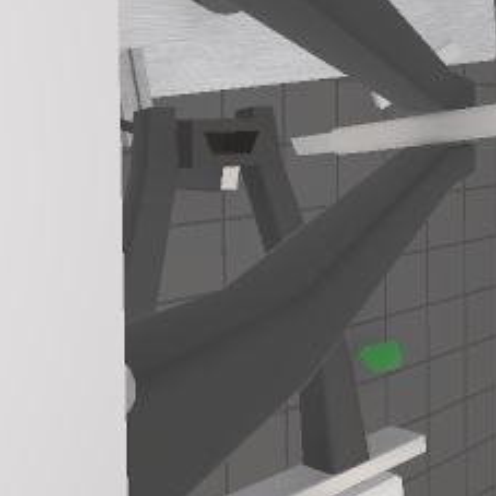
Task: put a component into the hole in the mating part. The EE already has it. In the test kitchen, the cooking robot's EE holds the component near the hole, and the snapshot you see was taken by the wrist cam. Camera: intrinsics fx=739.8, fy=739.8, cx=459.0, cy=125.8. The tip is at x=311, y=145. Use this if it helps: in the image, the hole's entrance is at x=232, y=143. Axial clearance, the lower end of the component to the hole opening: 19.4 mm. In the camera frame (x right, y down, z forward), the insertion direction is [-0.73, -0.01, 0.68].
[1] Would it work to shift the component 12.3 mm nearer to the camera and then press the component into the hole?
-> No. Swing the component's rear end 7 degrees toward the bottom of the picture and 2 degrees nearer to the camera, pivoting on its tip. Then make that move, and push it straight in.
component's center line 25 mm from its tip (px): x=375, y=137
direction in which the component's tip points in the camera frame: [-0.76, 0.10, 0.64]
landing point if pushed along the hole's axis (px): x=271, y=143
